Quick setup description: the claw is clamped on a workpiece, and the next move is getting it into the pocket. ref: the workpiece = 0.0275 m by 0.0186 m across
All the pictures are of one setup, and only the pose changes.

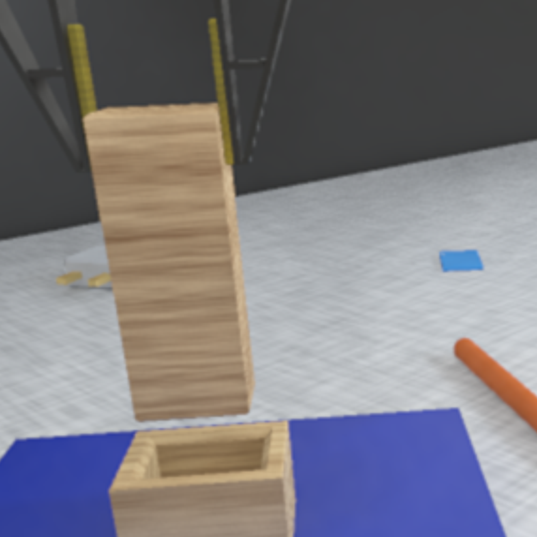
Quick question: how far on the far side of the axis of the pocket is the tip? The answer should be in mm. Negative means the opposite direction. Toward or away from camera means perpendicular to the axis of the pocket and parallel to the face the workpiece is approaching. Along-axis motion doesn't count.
0.0

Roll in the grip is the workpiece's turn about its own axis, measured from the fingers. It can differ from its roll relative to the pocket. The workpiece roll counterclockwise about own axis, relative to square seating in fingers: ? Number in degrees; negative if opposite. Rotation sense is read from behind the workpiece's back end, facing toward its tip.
0
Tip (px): (198, 404)
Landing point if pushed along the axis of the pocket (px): (204, 452)
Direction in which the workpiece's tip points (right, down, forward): [0.04, 0.93, 0.37]

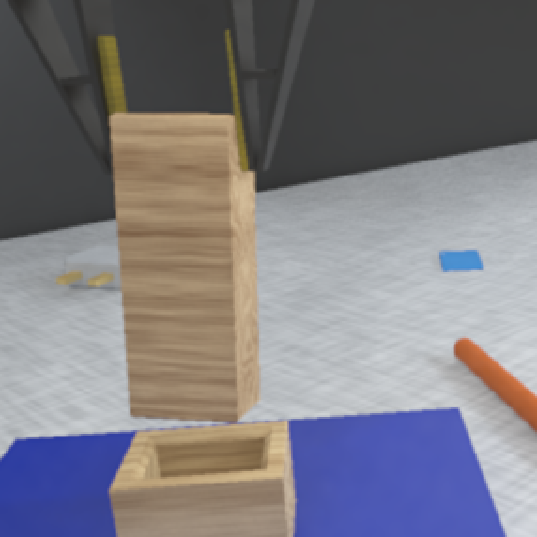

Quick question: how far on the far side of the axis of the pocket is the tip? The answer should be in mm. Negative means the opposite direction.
0.2

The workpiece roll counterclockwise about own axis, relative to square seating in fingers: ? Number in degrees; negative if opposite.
0
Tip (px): (197, 410)
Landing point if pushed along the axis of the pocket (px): (203, 452)
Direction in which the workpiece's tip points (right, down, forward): [-0.02, 0.97, 0.25]

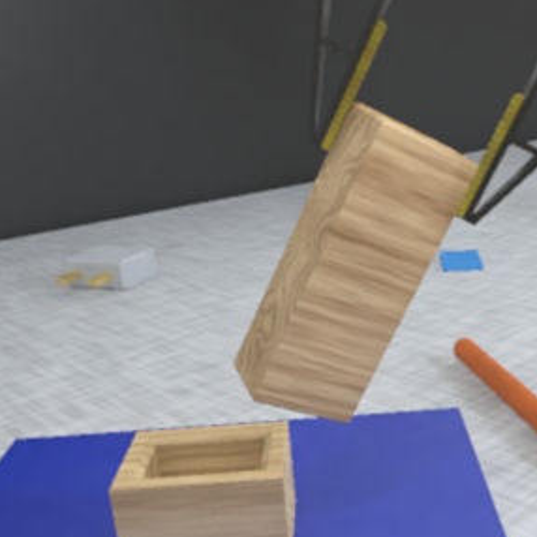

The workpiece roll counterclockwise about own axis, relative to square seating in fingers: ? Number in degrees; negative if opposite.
29
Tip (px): (289, 396)
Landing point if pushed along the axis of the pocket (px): (294, 446)
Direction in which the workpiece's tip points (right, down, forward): [-0.44, 0.85, 0.28]

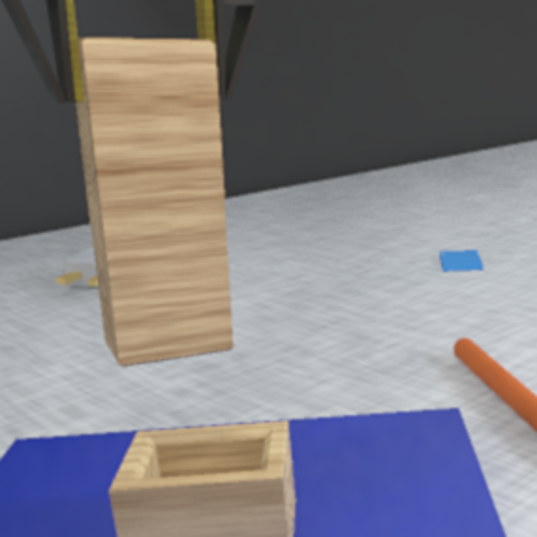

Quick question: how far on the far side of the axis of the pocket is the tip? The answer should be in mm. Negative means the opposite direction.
4.3

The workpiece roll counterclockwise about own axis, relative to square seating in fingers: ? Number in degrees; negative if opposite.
-5
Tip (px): (169, 348)
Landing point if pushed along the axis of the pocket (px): (184, 448)
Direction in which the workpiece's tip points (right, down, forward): [-0.02, 0.93, 0.36]

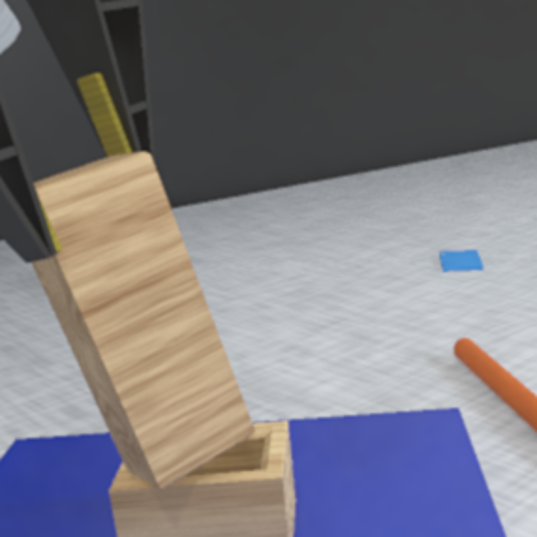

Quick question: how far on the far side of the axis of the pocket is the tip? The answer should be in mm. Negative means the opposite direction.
-7.3

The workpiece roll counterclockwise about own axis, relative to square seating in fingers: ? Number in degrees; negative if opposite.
-31
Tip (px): (192, 453)
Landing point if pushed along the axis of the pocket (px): (194, 466)
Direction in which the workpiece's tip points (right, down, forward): [0.26, 0.89, 0.39]

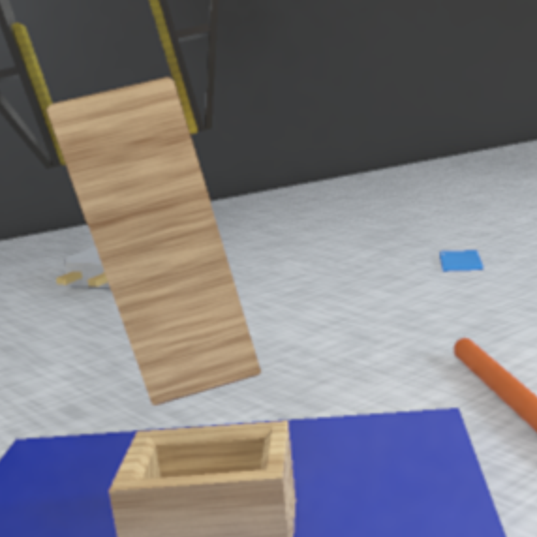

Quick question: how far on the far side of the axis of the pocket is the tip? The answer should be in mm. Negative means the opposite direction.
3.5

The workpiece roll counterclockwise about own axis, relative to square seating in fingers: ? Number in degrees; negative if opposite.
0
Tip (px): (207, 380)
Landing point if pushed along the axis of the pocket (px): (216, 444)
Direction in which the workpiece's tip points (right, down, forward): [0.22, 0.92, 0.33]

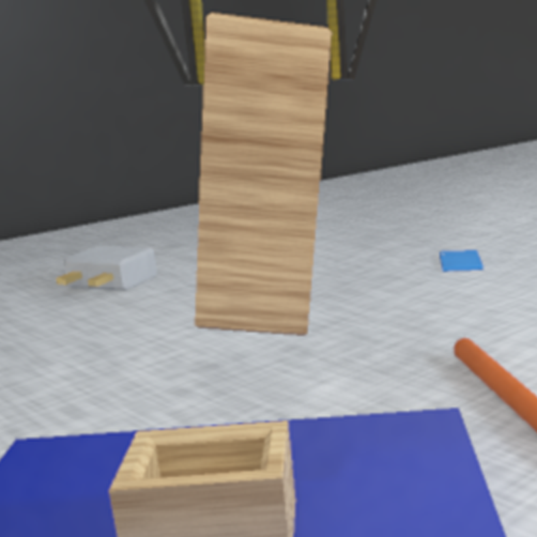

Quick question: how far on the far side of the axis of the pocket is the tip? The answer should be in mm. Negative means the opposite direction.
6.0

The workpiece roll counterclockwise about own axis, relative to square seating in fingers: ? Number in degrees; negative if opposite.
0
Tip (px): (253, 324)
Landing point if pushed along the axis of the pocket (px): (265, 434)
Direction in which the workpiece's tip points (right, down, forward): [-0.11, 0.96, 0.26]

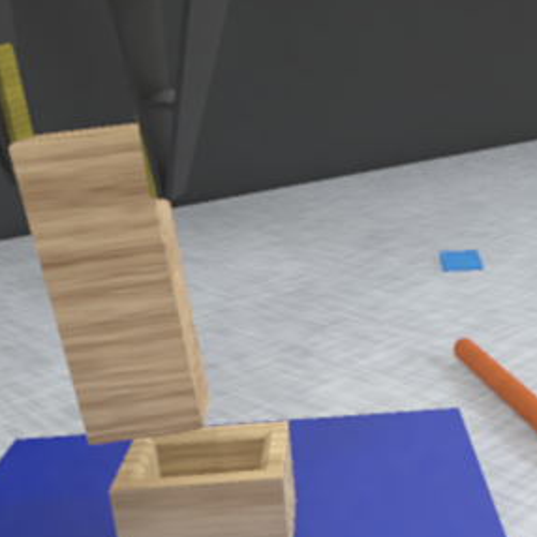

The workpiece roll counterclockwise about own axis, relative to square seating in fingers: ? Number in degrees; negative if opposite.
25
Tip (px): (152, 423)
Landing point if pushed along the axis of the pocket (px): (158, 456)
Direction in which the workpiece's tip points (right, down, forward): [0.11, 0.93, 0.36]
